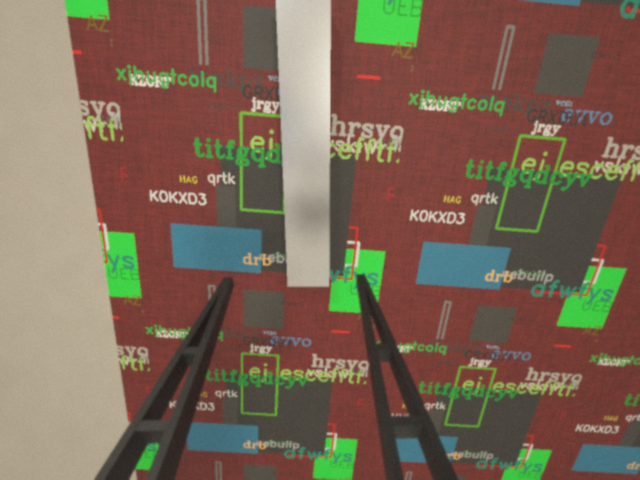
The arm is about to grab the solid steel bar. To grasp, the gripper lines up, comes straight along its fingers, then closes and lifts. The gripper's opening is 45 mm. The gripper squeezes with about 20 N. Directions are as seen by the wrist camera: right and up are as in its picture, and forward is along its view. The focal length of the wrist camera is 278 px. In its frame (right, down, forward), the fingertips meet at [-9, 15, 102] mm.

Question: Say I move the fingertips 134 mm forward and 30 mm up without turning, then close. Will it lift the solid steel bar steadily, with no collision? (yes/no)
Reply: no

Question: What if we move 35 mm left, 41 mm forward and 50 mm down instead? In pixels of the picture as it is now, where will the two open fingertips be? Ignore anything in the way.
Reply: [189, 366] and [276, 364]

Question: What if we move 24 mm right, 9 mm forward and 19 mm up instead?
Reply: [300, 229] and [414, 227]

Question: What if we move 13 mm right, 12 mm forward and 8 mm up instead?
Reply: [273, 256] and [383, 253]

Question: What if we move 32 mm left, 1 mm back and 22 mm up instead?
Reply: [143, 220] and [268, 217]

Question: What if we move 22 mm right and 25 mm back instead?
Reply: [285, 294] and [448, 290]

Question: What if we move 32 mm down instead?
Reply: [233, 369] and [356, 366]

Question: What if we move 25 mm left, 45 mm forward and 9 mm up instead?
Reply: [211, 252] and [296, 250]
